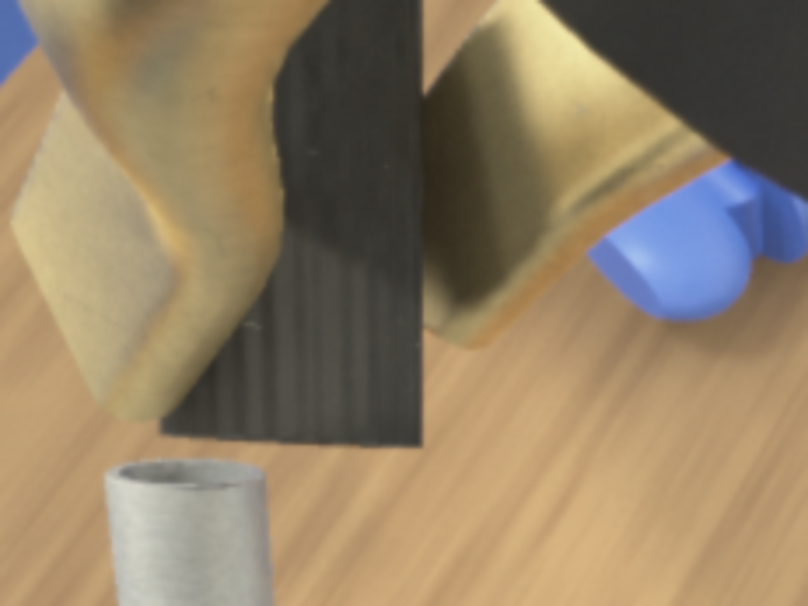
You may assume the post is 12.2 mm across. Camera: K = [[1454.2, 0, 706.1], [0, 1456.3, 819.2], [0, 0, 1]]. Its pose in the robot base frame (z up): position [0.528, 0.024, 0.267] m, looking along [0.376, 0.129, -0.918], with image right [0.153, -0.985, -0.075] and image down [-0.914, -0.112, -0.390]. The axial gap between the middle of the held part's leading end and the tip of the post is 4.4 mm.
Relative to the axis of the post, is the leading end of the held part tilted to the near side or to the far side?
near side

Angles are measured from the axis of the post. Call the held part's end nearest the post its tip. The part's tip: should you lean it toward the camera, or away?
away

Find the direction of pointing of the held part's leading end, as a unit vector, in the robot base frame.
[-0.81, -0.04, -0.58]

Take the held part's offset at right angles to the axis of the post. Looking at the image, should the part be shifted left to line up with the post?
Yes

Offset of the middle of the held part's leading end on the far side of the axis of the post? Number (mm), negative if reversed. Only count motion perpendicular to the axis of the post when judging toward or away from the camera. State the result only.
-12.3

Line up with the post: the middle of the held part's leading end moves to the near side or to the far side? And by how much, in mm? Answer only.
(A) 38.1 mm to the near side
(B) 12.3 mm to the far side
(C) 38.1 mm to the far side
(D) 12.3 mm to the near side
B

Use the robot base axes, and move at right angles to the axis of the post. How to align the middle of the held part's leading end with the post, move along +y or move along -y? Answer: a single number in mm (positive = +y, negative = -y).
+12.7

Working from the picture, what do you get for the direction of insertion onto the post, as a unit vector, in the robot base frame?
[-0.70, 0.00, -0.72]

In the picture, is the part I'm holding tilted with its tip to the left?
Yes

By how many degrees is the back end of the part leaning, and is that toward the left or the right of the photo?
3°, toward the right.
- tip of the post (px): (186, 471)
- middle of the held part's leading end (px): (294, 442)
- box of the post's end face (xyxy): [103, 458, 265, 486]
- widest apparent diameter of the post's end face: 162 px
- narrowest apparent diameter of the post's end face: 29 px
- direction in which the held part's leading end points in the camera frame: [-0.04, 0.97, 0.22]
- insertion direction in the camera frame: [-0.05, 0.92, 0.40]
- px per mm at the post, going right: 13.2
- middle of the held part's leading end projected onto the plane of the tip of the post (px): (298, 502)
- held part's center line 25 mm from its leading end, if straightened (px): (271, 56)
